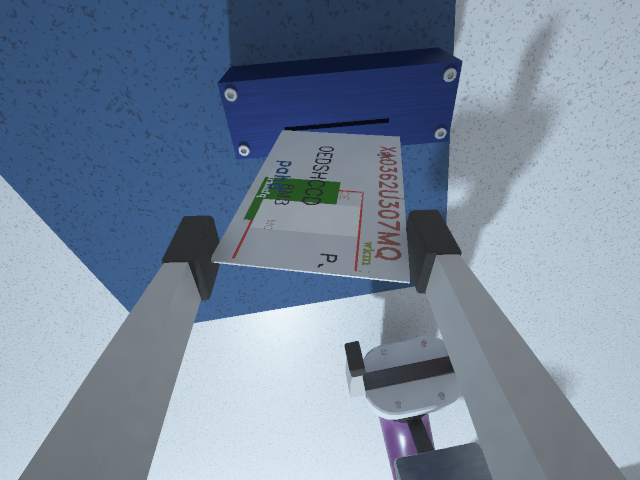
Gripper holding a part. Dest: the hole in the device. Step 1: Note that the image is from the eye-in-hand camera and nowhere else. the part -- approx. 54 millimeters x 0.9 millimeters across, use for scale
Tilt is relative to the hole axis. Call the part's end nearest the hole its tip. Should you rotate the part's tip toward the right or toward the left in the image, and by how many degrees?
Toward the left, 10.9°

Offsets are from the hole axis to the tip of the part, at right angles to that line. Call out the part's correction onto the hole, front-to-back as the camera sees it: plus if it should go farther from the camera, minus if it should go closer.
+5.1 mm

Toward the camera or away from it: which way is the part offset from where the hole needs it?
Toward

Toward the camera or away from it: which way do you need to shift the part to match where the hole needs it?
Away

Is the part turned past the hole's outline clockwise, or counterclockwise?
clockwise
